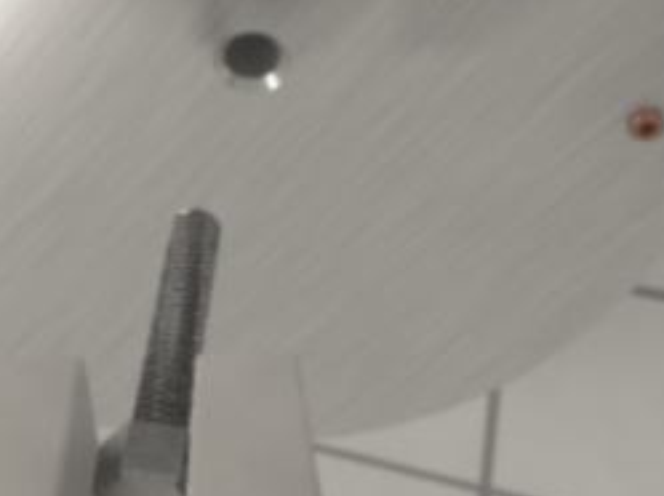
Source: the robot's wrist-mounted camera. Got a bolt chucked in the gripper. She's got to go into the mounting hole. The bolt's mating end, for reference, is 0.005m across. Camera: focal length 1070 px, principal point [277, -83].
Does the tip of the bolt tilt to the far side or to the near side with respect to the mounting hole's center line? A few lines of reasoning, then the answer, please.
Tip at [197, 224]
20 mm back along its center line: [163, 410]
If it were straight, that would be at [178, 407]
The difference has a component of 4.6 px to the far side
At about 7.54 px/mm, that's 4.6 / 7.54 = 0.6 mm
Its tail end leans asin(0.6 / 20) = 2° that way, so its tip points to the near side
Final answer: Near side
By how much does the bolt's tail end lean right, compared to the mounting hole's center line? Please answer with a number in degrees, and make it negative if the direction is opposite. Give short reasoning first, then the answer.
Tip at [197, 224]
20 mm back along its center line: [163, 410]
If it were straight, that would be at [178, 407]
The difference has a component of 14.7 px left
At about 12.12 px/mm, that's 14.7 / 12.12 = 1.2 mm
Its tail end leans asin(1.2 / 20) = 3° that way, so its tip points right
Final answer: -3
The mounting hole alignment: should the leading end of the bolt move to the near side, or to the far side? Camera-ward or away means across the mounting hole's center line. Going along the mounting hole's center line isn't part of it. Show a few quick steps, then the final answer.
Tip at [197, 224], mounting hole at [251, 62]
Gap along the axis ≈ 15.3 mm
Pushed straight in, it lands at [208, 119]
Its miss has a component of 60.3 px to the far side
Scale that way ≈ 7.12 px/mm
Offset = 60.3 / 7.12 = 8.5 mm
Final answer: Near side
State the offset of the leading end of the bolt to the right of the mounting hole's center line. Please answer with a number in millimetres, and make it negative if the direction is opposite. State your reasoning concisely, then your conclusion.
Tip at [197, 224], mounting hole at [251, 62]
Gap along the axis ≈ 15.3 mm
Pushed straight in, it lands at [208, 119]
Its miss has a component of 38.6 px left
Scale that way ≈ 9.18 px/mm
Offset = 38.6 / 9.18 = 4.2 mm
Final answer: -4.2
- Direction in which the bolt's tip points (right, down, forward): [0.08, -0.53, 0.84]
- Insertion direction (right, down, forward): [0.01, -0.51, 0.86]
